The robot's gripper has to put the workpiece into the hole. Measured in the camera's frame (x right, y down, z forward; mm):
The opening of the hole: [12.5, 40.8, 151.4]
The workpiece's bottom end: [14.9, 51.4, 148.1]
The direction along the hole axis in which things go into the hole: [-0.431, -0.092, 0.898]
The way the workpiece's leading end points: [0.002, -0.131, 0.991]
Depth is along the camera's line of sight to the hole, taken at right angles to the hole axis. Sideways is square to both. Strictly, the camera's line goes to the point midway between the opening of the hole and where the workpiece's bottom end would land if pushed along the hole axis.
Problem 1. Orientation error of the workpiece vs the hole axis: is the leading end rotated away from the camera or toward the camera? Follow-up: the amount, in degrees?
away, 19 degrees
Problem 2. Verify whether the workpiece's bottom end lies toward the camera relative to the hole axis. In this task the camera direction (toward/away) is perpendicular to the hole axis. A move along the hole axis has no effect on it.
no
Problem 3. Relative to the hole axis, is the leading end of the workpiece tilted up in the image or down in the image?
up
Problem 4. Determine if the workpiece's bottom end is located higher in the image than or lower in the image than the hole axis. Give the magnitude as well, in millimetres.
lower, 7.7 mm
